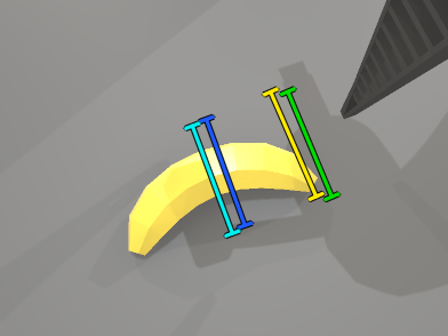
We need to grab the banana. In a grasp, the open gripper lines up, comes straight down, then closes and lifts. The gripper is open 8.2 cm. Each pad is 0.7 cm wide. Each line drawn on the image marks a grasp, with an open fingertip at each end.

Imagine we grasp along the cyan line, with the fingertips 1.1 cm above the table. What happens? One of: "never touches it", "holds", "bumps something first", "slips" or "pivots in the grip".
holds
